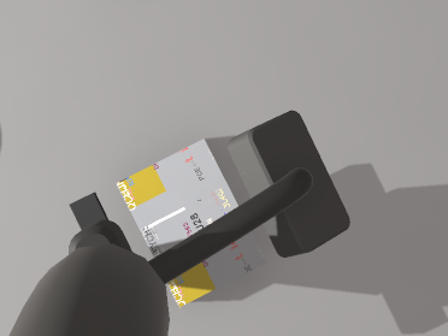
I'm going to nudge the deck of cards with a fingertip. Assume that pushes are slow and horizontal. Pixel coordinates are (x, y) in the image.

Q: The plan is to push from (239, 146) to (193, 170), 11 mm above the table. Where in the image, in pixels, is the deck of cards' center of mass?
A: (191, 221)

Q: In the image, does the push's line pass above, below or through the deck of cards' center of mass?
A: Above it

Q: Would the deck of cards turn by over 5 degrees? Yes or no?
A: Yes
